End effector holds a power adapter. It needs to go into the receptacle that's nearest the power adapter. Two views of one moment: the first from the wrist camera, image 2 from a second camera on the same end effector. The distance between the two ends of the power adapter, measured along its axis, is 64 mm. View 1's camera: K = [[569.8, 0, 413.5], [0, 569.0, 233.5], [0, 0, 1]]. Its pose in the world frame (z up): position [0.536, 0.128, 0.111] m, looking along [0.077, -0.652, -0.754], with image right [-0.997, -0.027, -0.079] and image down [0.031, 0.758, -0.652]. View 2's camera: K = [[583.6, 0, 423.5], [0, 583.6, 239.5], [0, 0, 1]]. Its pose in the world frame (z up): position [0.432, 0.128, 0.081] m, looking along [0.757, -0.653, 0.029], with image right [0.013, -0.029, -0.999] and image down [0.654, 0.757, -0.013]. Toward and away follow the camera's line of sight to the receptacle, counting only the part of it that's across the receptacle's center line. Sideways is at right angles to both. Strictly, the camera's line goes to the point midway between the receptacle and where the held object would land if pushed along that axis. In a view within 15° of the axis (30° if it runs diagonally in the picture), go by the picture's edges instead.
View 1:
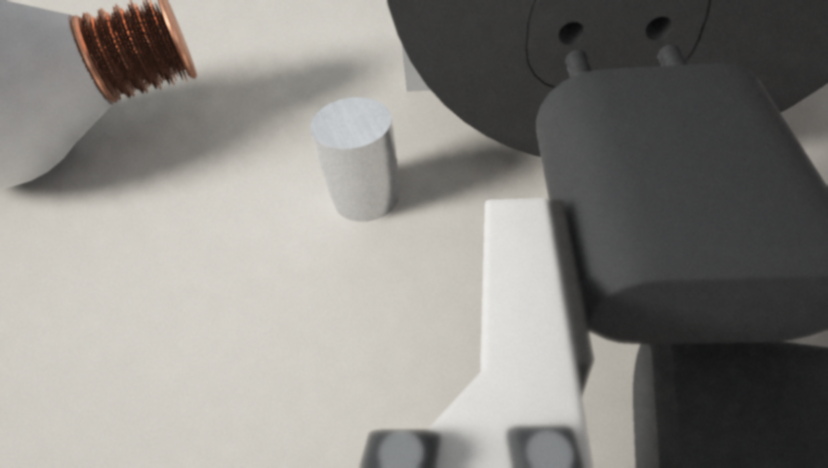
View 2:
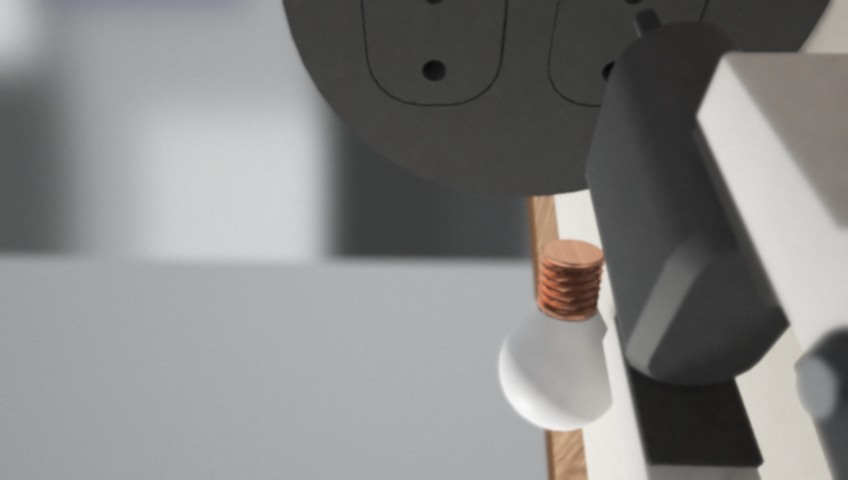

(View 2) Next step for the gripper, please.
It's lined up and straight, so slide it straight in.
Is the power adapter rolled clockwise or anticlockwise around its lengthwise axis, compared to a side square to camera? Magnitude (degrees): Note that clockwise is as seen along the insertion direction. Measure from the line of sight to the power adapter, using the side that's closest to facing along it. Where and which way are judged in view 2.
clockwise, 30°
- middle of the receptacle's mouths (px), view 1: (614, 31)
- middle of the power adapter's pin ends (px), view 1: (621, 54)
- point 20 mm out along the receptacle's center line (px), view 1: (635, 83)
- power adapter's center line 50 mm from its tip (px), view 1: (691, 233)
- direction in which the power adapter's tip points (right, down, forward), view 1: [0.02, -0.76, 0.65]
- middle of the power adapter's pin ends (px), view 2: (632, 61)
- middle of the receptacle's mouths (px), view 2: (624, 33)
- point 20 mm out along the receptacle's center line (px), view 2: (644, 87)
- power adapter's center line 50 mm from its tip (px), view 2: (699, 243)
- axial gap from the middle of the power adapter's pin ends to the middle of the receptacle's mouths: 9.9 mm
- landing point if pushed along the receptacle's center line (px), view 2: (623, 36)
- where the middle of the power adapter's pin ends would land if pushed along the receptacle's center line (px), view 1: (612, 30)
